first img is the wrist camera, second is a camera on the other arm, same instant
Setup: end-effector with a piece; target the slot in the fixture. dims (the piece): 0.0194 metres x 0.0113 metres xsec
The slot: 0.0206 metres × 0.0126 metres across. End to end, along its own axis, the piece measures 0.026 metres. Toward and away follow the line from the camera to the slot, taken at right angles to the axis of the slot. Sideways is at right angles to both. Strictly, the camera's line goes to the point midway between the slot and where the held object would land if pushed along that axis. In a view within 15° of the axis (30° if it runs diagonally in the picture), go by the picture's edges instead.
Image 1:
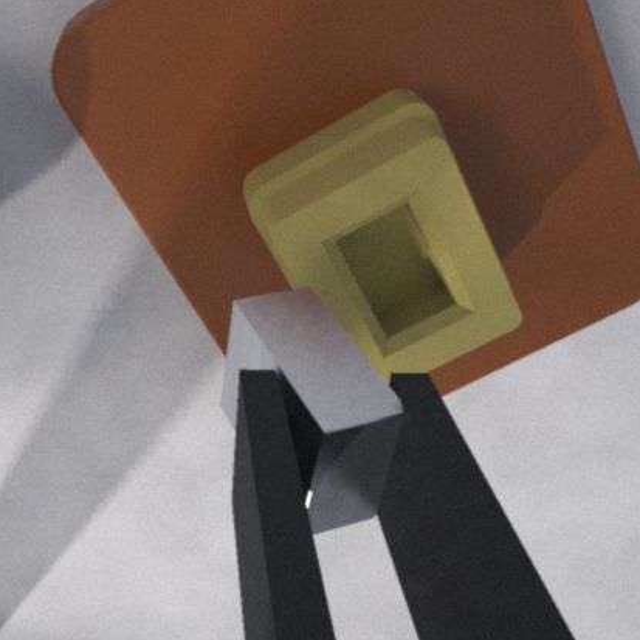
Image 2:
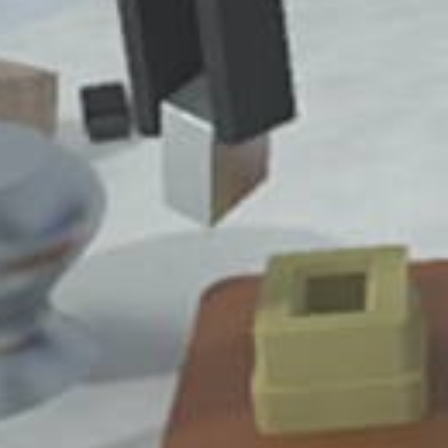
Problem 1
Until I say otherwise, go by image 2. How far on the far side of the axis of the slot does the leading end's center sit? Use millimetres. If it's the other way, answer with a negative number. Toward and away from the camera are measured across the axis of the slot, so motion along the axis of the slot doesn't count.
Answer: 13.4
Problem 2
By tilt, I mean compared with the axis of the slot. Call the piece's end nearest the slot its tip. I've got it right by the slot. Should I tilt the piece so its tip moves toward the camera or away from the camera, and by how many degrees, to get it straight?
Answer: Tip toward the camera, 20.4°
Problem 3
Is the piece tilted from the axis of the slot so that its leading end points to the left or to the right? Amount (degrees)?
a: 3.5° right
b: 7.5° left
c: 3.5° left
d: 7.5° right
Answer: b
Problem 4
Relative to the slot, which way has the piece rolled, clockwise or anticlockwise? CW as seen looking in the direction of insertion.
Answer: Clockwise
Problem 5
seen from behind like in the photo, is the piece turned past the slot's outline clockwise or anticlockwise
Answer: clockwise
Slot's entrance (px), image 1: (400, 278)
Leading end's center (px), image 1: (262, 347)
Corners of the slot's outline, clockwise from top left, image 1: (337, 246), (411, 205), (460, 309), (390, 344)
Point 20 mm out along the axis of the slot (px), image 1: (437, 339)
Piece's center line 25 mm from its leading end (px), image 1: (348, 473)
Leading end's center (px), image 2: (216, 192)
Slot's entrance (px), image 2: (334, 286)
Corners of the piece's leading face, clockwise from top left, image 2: (163, 206), (223, 156), (268, 178), (210, 230)
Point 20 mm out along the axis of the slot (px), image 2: (322, 194)
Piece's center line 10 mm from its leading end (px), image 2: (217, 154)
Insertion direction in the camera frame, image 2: [0.05, 0.90, 0.44]
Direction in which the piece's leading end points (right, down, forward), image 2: [-0.16, 0.71, 0.69]
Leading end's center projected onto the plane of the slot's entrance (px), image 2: (229, 273)
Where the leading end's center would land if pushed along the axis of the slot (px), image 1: (248, 291)
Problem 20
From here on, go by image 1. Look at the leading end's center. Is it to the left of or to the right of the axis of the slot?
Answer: Left
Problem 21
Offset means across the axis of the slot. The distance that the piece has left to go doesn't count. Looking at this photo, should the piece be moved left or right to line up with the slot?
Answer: It should be moved right.
